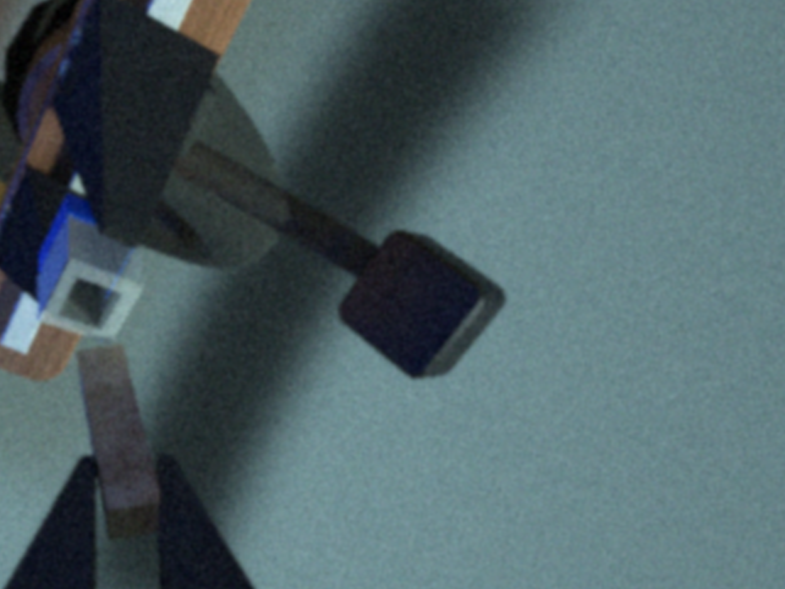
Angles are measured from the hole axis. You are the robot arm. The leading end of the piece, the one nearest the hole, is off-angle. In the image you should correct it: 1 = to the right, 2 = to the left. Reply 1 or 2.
1
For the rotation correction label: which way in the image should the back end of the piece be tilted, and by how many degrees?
Left, 6.3°
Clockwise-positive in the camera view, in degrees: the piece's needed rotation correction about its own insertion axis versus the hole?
27.0°
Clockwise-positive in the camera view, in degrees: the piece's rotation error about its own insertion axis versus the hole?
-27.0°
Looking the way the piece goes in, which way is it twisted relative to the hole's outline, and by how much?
Counterclockwise, 27.0°
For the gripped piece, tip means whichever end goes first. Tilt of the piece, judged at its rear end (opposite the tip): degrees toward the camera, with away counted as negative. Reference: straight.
-2.8°
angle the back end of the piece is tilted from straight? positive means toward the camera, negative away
-2.8°
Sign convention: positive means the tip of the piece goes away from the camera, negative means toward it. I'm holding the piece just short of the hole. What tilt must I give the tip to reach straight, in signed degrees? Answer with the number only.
2.8
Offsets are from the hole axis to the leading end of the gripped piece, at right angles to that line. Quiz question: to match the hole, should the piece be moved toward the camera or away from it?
Toward it
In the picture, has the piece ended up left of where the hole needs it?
No
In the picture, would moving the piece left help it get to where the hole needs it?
Yes
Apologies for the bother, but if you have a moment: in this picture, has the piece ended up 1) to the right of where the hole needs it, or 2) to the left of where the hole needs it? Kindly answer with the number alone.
1
